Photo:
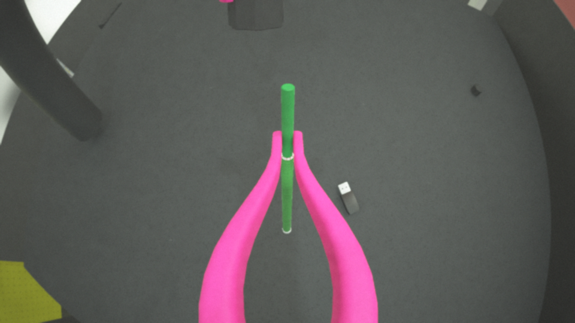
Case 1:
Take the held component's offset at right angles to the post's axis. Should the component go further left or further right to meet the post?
right
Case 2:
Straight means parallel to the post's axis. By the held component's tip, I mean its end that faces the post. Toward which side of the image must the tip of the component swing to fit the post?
Right
